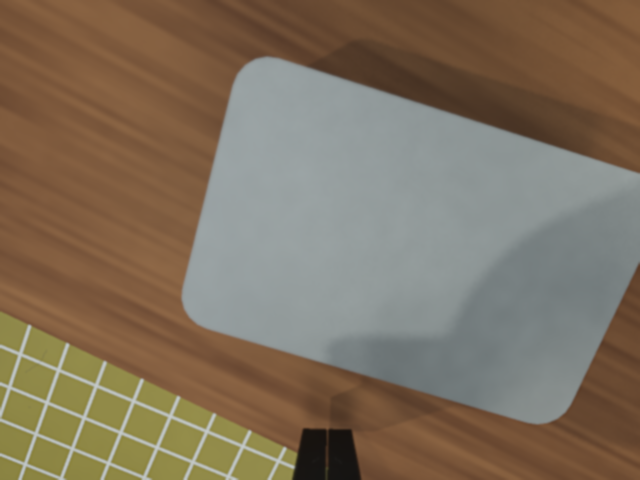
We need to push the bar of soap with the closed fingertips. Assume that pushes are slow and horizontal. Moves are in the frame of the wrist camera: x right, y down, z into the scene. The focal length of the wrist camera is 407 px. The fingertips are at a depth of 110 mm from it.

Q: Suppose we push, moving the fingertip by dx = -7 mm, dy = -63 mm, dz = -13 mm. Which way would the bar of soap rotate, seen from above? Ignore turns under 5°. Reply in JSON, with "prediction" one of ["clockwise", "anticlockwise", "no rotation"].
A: {"prediction": "clockwise"}
